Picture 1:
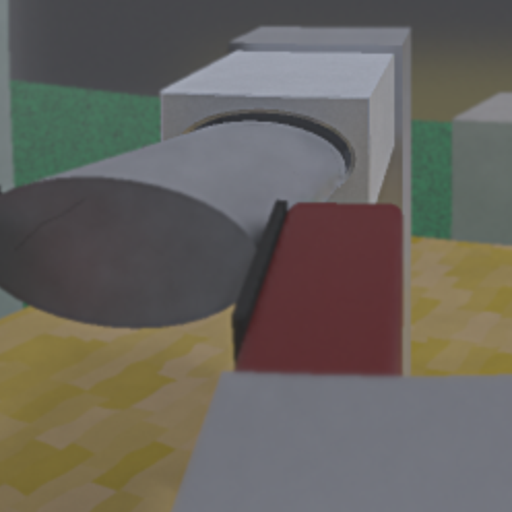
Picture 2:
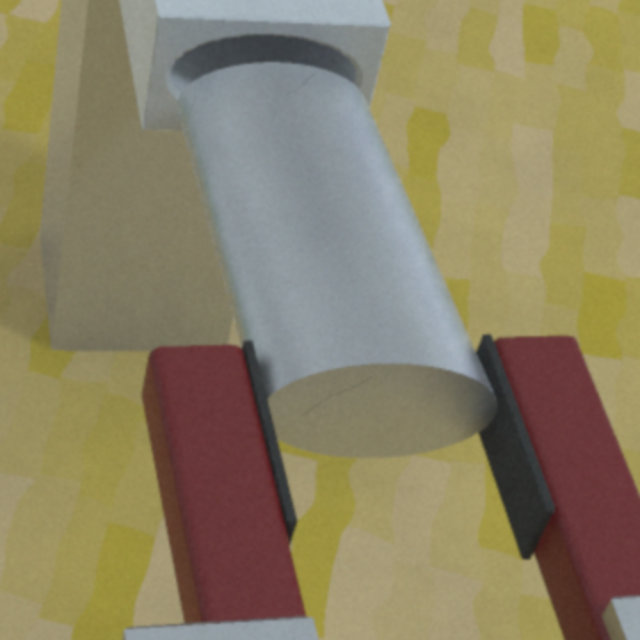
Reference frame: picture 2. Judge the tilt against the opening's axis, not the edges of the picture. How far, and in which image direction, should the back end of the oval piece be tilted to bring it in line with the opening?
2° to the left
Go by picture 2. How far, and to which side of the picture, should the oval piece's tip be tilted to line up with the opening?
2° to the right
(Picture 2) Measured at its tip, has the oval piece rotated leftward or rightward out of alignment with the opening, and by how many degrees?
Leftward, 2°
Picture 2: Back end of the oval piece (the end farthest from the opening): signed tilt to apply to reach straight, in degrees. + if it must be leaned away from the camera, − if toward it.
6°
